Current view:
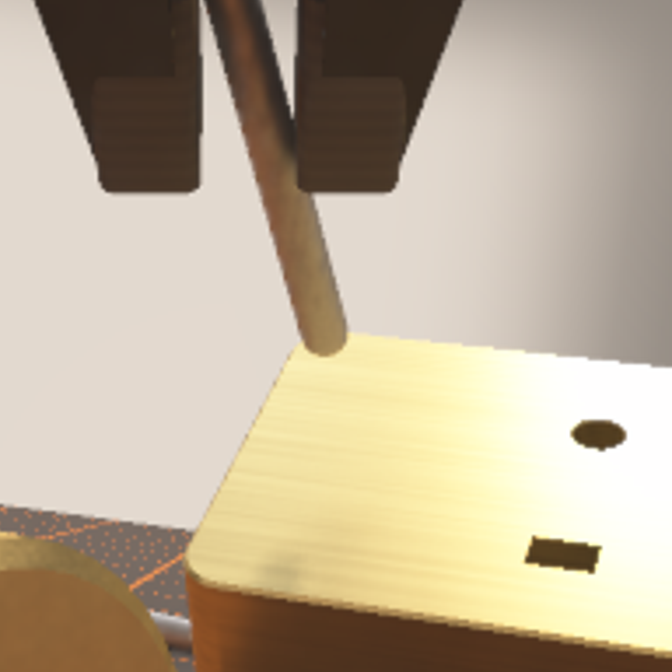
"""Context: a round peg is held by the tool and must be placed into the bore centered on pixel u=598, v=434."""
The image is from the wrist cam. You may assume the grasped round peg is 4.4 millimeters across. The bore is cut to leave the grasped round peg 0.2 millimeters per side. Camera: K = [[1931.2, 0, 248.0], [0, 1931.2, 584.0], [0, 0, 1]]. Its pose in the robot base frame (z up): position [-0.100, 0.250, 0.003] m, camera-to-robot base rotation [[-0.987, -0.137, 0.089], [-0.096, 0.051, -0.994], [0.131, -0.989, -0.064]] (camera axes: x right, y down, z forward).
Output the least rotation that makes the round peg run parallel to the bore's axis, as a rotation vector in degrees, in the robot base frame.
[6, -8, 5]
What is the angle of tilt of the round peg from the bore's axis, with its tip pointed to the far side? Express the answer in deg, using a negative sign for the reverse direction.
6
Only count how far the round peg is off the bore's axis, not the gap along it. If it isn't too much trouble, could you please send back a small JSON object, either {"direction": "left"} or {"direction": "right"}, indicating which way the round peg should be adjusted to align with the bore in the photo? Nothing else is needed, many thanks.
{"direction": "right"}
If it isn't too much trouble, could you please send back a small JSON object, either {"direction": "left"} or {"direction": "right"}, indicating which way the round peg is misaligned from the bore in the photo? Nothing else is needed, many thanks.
{"direction": "left"}
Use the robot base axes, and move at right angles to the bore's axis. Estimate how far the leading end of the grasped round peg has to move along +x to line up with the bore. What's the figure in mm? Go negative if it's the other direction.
-24
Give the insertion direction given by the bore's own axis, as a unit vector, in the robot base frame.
[-0.11, -0.60, -0.79]
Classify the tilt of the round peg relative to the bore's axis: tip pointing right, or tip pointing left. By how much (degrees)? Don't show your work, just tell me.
10° right
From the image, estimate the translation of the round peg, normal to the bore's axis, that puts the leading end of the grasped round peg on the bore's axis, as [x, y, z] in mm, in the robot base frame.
[-24.2, -0.3, 3.7]
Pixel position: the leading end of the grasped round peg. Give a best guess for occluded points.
x=329, y=351
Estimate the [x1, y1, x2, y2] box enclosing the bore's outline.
[573, 419, 624, 449]
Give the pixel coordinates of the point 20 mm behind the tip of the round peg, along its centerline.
x=278, y=164
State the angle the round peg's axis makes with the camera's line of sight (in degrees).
53
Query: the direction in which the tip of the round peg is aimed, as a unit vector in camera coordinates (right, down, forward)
[0.24, 0.69, 0.68]
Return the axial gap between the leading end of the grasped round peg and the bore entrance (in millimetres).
10
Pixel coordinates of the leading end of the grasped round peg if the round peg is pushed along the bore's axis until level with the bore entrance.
x=333, y=439
